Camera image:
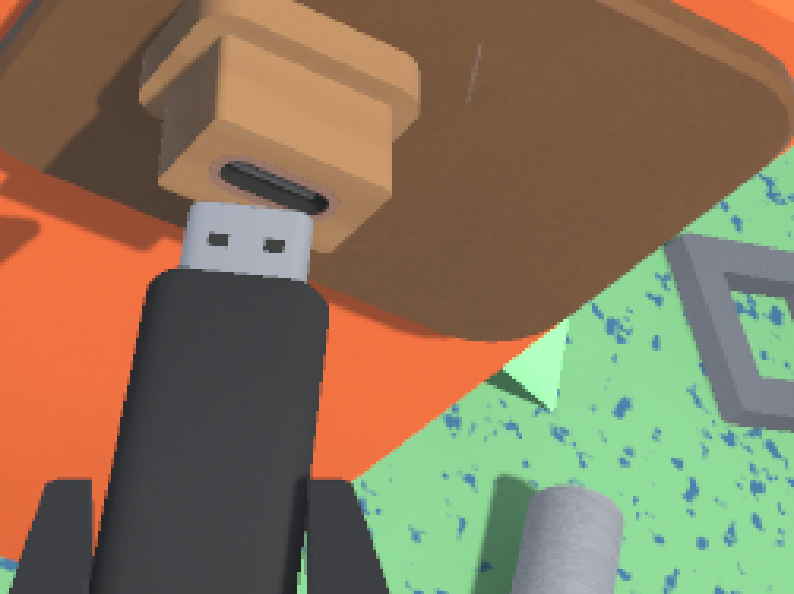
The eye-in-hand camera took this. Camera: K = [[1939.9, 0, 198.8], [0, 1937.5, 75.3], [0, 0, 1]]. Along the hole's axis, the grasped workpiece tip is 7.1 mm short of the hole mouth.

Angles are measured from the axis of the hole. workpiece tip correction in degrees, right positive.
-4

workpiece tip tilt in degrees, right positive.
4

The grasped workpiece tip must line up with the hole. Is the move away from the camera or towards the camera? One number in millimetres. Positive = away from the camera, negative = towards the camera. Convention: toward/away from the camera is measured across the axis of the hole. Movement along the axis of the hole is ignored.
5.8

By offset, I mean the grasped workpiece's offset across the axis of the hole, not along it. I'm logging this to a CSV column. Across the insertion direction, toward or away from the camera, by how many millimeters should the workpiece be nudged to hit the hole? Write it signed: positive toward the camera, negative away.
-5.8

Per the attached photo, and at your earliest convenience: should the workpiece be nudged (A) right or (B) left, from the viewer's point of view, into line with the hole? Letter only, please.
A

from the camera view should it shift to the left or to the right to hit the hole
to the right

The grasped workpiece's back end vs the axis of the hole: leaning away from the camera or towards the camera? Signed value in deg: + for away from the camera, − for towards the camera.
0

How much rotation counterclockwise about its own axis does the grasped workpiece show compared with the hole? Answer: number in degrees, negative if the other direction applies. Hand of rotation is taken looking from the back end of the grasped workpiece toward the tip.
30

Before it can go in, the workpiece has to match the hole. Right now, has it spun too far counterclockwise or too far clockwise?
counterclockwise
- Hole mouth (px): (274, 188)
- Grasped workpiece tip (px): (251, 215)
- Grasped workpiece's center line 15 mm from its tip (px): (221, 405)
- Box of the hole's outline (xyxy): [220, 161, 328, 215]
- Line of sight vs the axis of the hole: 51°
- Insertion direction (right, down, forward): [0.06, -0.74, 0.67]
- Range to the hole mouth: 13.8 cm
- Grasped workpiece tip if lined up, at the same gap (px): (270, 268)
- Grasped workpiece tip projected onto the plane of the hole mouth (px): (256, 134)
